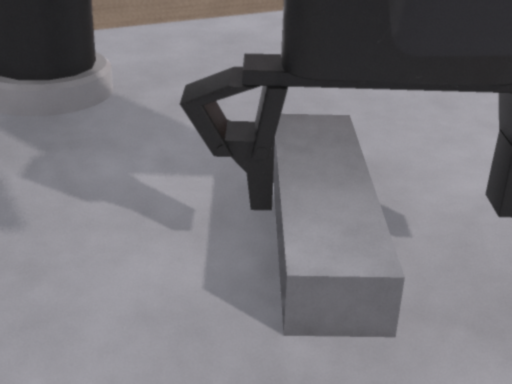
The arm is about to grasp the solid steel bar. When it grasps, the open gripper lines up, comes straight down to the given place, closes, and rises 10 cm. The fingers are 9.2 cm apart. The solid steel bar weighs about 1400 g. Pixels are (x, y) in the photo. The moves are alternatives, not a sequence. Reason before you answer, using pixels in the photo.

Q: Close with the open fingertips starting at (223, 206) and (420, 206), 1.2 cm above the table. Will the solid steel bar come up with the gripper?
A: Way in: clear.
The fingers overlap it by 1.5 cm from their tips.
Width at the pads: 4.2 cm
Once gripped, the pads press on it head-on.
Weight: about 1400 g
Center of mass: (323, 204), 0.1 cm horizontally from the middle of where it's gripped
The pads can hold that.
Answer: Yes

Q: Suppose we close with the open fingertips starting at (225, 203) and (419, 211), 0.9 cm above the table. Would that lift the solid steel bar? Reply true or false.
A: Way in: clear.
The fingers overlap it by 1.8 cm from their tips.
Width at the pads: 4.2 cm
Once gripped, the pads press on it head-on.
Weight: about 1400 g
Center of mass: (323, 204), 0.5 cm horizontally from the middle of where it's gripped
The pads can hold that.
Answer: true

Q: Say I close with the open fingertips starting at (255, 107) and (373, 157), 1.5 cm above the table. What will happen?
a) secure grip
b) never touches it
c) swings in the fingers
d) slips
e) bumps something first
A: Way in: clear.
The fingers overlap it by 1.3 cm from their tips.
They meet a corner or a slope.
That's too steep for friction to hold.
Answer: d

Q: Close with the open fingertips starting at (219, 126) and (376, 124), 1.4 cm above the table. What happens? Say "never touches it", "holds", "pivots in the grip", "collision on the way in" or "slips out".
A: Way in: clear.
Between the pads: nothing. They close 0.4 cm to the side of it.
Answer: never touches it

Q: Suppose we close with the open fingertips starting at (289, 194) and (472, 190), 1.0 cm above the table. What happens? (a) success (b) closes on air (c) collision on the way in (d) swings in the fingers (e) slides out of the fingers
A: Way in: a finger hits the solid steel bar at (288, 154).
Answer: c
